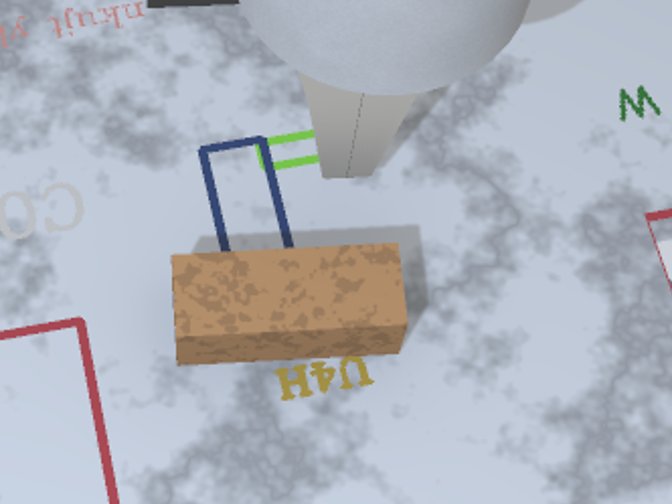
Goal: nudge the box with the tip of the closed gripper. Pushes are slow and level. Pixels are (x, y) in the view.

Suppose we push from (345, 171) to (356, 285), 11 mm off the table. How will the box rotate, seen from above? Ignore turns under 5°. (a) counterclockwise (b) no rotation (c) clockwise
c
